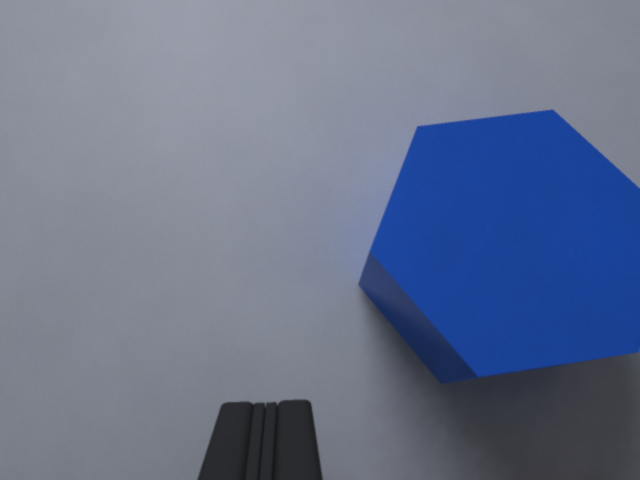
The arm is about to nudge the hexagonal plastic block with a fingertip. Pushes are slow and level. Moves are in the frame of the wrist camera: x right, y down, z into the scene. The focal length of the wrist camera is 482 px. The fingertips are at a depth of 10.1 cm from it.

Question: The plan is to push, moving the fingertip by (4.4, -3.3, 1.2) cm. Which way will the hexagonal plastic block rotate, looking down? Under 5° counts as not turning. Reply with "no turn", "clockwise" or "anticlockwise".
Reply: no turn
